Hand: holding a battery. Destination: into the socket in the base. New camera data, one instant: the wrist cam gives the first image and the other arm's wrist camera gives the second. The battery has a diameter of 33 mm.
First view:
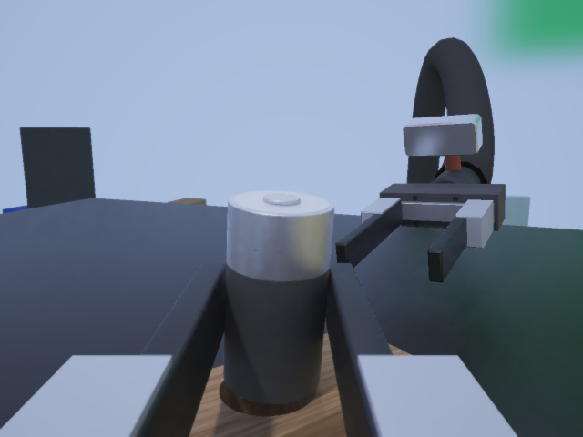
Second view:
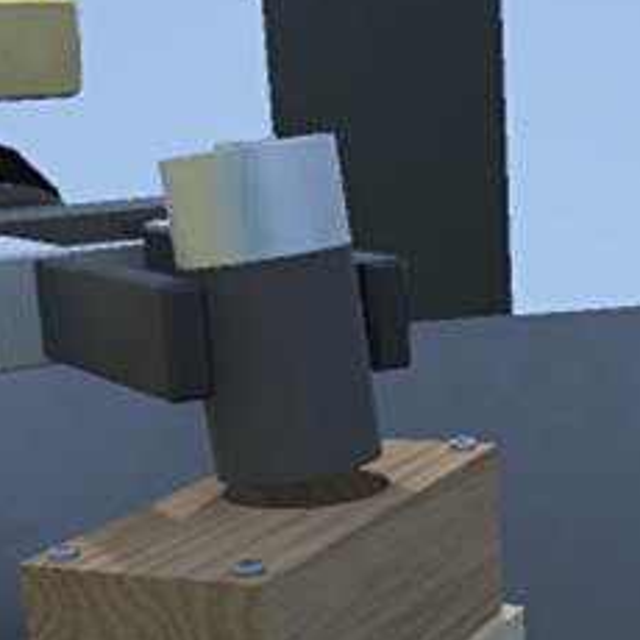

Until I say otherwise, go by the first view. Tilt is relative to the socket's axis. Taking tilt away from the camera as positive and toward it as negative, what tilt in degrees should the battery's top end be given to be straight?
+5°

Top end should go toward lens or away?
away

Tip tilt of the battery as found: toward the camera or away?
As found, the tip is tilted 5° away from the camera.

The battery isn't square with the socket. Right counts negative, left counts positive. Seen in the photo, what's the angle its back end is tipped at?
-3°

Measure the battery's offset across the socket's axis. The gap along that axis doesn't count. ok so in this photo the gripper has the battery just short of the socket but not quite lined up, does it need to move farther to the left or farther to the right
farther to the left

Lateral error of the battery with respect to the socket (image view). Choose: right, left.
Right
